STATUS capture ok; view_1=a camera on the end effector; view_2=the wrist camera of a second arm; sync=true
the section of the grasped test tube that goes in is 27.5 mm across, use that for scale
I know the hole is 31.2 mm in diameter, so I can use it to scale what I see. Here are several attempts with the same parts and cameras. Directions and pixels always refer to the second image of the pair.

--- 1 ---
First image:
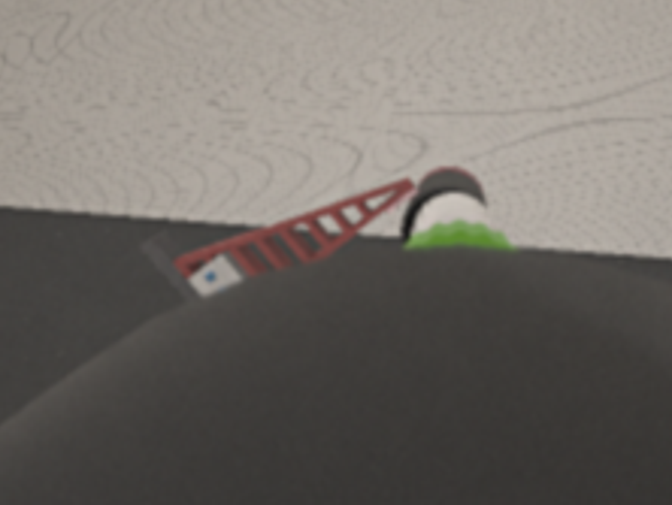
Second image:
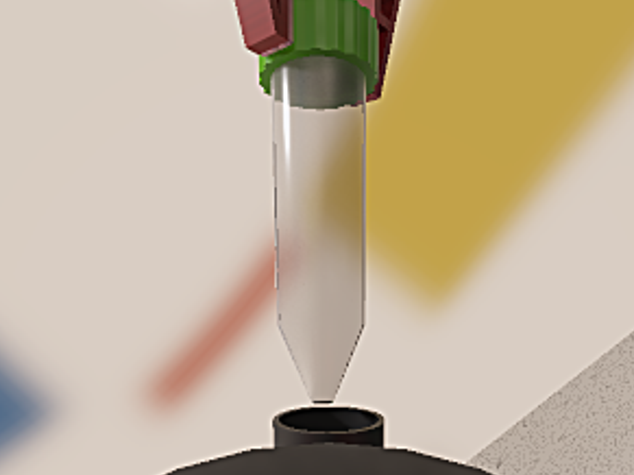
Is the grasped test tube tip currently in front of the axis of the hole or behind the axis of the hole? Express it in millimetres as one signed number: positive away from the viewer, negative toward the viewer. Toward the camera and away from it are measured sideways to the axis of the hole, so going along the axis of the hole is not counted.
5.3
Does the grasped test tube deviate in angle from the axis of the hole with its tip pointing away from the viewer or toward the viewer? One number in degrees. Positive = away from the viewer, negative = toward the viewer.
-3

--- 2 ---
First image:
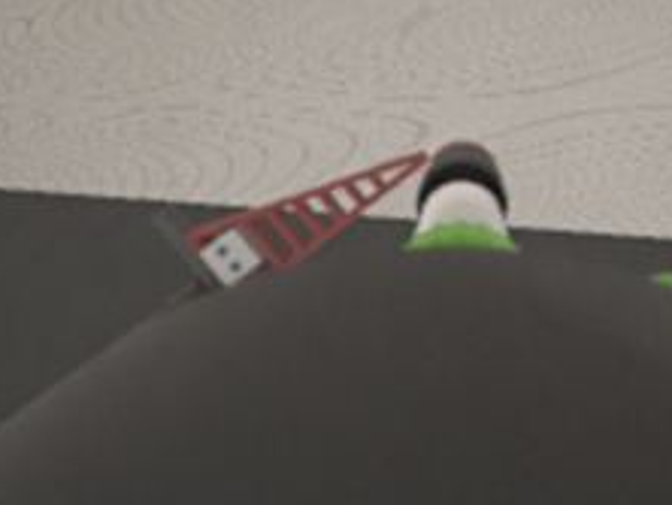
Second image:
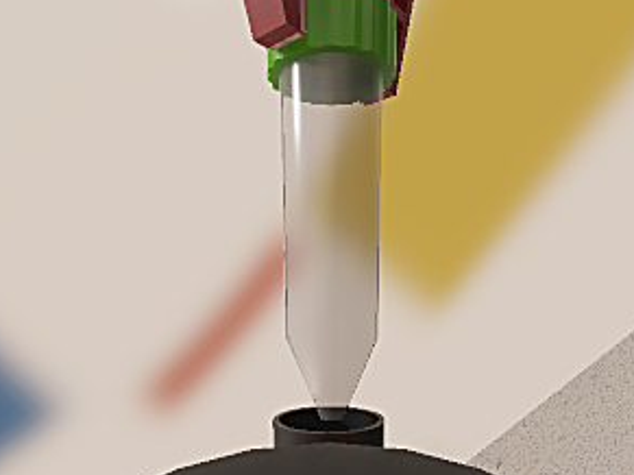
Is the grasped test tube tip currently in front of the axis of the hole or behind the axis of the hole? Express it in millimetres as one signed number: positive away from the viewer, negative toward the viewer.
-0.9
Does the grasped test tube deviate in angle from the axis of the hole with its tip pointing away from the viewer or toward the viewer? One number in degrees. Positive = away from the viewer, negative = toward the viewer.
0
